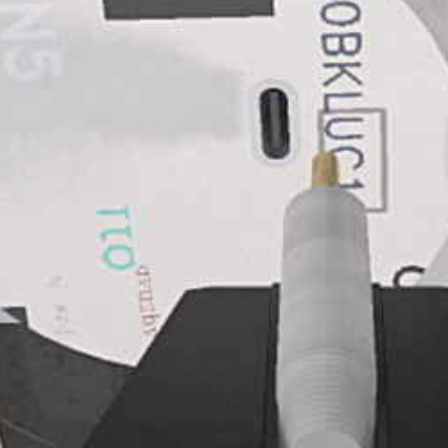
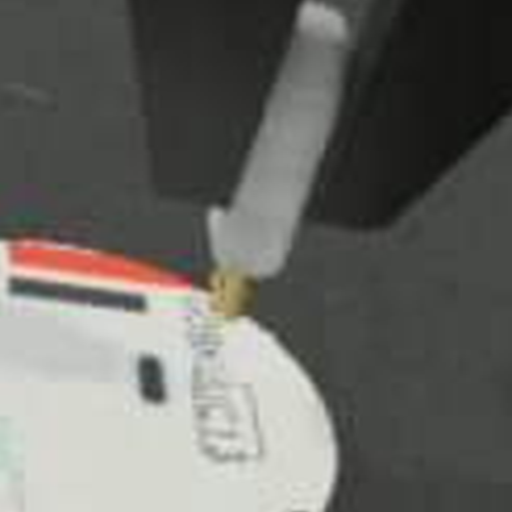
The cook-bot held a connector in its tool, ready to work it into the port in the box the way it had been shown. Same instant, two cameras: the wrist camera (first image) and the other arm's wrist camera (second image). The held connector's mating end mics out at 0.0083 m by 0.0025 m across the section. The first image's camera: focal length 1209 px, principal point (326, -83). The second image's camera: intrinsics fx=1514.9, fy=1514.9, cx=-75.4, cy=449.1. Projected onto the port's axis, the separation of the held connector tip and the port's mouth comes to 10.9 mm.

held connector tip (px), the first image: (325, 187)
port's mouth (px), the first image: (274, 123)
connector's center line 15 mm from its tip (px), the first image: (325, 303)
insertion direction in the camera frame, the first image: [0.00, -0.43, 0.90]
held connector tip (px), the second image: (224, 301)
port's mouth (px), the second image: (151, 379)
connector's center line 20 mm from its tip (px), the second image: (282, 130)
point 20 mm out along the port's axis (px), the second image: (199, 222)
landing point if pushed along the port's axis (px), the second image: (197, 383)
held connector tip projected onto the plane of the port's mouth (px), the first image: (325, 118)
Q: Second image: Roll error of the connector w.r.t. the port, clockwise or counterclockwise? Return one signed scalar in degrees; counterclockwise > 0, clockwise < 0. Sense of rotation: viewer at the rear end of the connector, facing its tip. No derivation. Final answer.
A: -1.7
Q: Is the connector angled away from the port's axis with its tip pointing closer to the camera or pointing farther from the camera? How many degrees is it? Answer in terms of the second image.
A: 0.3 degrees closer
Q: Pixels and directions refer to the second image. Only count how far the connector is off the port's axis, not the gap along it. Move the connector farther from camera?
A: No
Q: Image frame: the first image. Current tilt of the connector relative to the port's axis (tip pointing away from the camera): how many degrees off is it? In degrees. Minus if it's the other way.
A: +0.3
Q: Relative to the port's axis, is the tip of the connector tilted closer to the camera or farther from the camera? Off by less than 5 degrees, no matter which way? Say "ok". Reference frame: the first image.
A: ok
